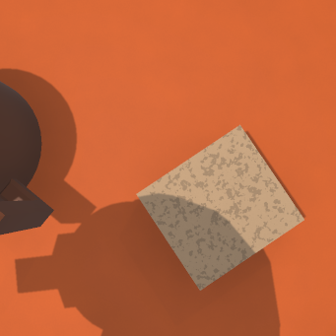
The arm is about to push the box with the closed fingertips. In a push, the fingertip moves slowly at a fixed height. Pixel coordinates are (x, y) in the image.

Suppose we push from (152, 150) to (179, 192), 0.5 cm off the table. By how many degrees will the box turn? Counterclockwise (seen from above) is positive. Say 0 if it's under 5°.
13
